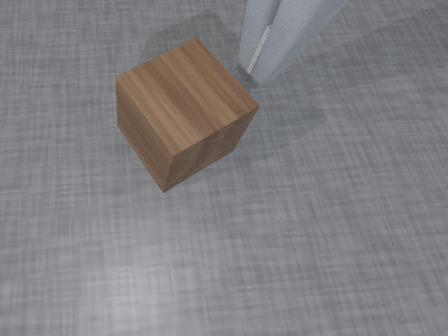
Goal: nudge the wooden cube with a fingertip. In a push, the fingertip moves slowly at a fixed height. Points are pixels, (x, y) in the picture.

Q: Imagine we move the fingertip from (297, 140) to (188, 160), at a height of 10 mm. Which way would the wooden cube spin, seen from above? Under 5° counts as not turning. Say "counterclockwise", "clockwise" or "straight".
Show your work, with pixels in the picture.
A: In the picture, it goes mostly left.
The center of mass is at (179, 116). Projected to the push's height, it's at (176, 129).
The push's line passes below the center of mass.
Pushing left, below the center of mass, turns it clockwise.
Answer: clockwise
